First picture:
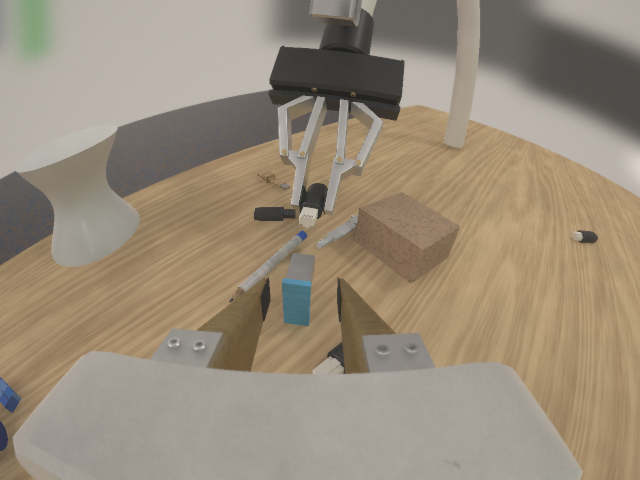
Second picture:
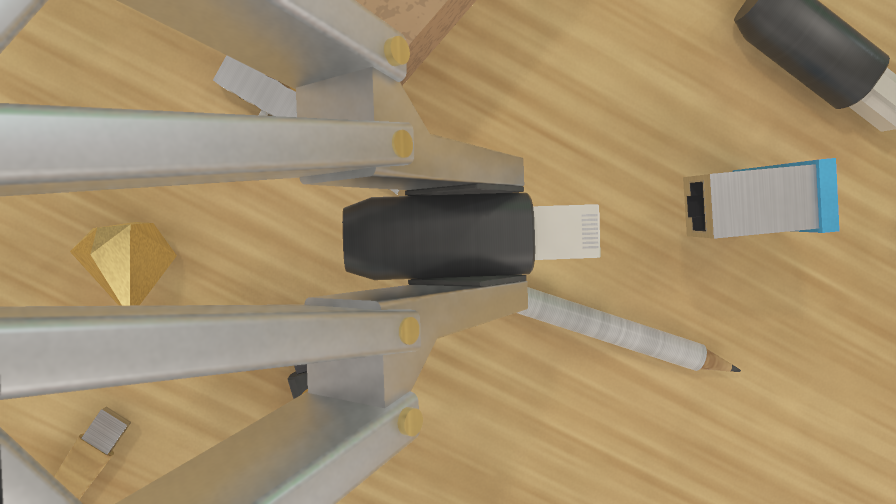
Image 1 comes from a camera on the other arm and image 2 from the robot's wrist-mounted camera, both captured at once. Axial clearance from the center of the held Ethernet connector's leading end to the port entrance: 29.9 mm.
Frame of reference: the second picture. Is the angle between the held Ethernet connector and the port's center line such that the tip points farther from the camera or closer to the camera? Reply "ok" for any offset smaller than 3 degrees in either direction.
ok

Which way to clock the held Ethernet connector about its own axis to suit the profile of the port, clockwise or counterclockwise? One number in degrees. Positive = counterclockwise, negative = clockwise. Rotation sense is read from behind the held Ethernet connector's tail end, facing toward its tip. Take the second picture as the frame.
-2.4
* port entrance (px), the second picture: (697, 206)
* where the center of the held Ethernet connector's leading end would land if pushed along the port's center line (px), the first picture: (299, 246)

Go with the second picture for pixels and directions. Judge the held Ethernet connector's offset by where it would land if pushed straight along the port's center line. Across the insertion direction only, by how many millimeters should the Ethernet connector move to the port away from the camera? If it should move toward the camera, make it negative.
+13.4 mm
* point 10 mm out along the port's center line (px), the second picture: (658, 210)
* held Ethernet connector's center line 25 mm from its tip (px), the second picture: (484, 234)
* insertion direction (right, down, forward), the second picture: [0.99, -0.10, 0.06]
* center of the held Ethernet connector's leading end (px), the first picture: (306, 221)
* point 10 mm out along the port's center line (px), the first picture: (305, 253)

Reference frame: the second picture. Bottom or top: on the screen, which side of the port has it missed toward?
bottom

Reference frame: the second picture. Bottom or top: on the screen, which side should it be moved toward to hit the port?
top
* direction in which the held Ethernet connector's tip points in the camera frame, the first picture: [-0.17, 0.58, -0.79]
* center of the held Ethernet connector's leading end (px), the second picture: (595, 231)
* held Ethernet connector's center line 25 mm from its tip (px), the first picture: (313, 205)

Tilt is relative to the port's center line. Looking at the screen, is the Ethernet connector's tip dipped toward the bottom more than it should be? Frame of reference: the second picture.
Yes
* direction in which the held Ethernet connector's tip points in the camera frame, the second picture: [1.00, -0.04, 0.06]
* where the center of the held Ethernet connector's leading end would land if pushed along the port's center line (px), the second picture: (726, 218)
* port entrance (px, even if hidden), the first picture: (303, 262)
